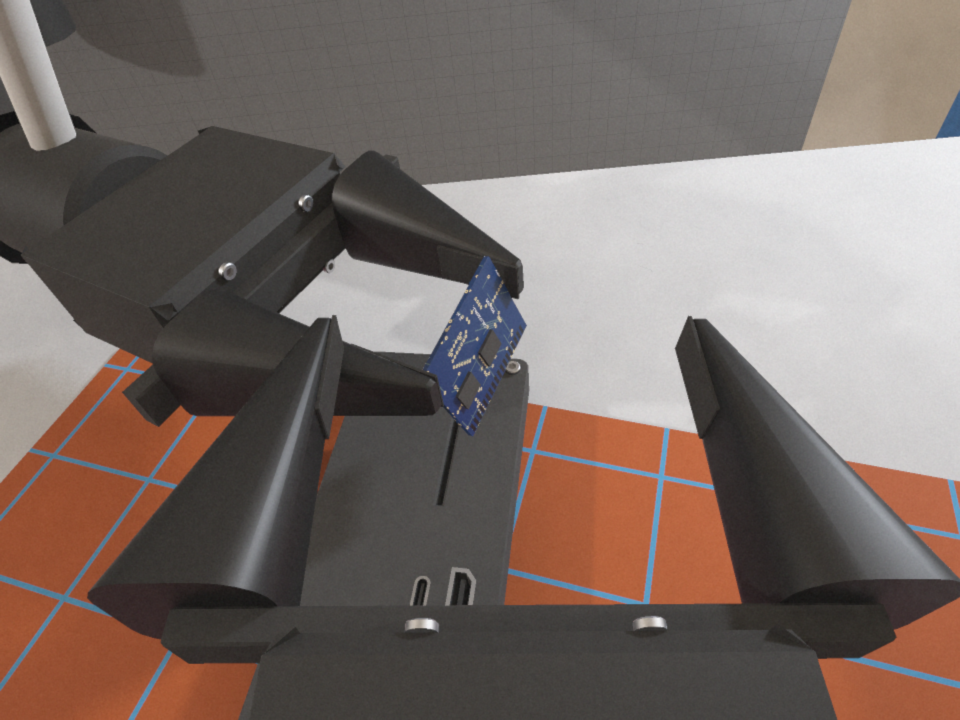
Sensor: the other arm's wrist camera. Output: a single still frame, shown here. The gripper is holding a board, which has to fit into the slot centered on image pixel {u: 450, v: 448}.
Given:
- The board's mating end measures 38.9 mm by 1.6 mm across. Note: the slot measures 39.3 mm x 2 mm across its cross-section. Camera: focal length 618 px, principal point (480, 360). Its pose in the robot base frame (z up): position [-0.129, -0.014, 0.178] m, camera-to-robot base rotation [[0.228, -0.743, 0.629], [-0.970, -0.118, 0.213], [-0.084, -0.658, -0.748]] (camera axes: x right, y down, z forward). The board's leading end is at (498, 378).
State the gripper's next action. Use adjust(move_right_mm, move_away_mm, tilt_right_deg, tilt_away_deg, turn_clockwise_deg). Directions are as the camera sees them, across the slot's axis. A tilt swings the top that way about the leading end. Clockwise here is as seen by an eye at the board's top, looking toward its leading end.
adjust(-18.1, -5.8, 18, 5, -21)
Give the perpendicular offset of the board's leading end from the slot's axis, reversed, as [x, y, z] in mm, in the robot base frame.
[-11.8, 14.9, 0.0]
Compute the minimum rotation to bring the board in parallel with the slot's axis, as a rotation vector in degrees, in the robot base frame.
[15, 11, 0]
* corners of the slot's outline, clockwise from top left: (457, 399), (463, 400), (442, 504), (435, 503)
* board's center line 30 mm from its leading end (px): (459, 321)
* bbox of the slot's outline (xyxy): [435, 399, 463, 504]
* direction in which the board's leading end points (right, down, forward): [0.37, 0.52, 0.77]
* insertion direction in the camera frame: [0.08, 0.66, 0.75]
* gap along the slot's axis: 24 mm
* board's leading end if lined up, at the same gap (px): (440, 403)
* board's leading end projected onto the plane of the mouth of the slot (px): (503, 425)
